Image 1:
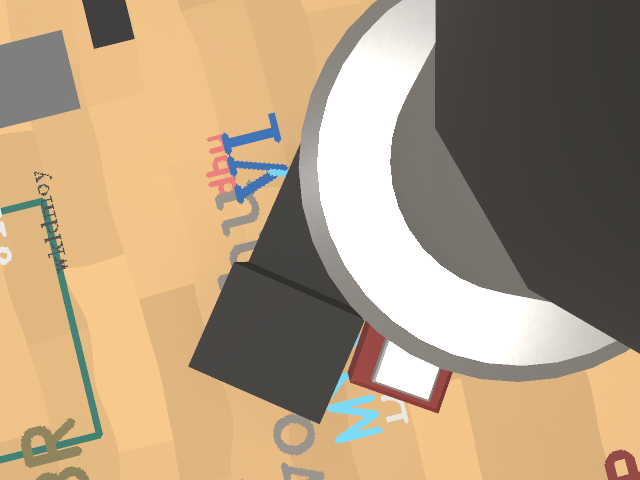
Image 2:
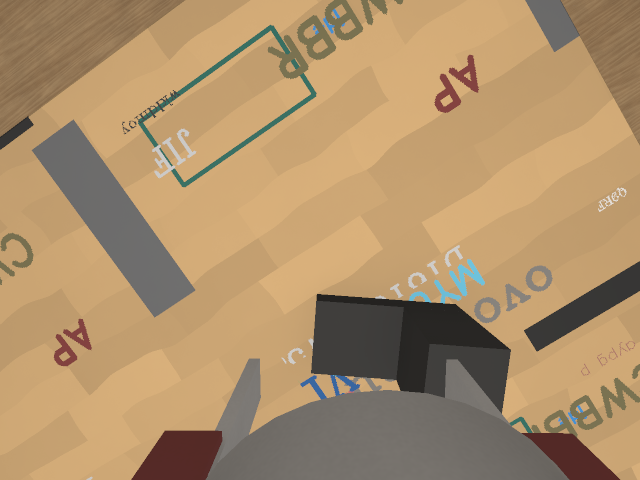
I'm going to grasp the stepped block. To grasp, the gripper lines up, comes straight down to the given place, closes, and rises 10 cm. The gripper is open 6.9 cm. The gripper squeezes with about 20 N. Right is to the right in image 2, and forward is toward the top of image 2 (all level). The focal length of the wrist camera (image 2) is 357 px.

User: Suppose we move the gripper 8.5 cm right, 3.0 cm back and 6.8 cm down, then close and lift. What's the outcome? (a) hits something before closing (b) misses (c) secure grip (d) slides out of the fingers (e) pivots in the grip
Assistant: a

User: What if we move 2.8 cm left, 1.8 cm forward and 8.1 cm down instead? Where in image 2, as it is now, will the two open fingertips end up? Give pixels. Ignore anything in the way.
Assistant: (238, 279) and (354, 279)

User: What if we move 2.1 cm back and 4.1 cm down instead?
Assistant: (277, 376) and (416, 377)
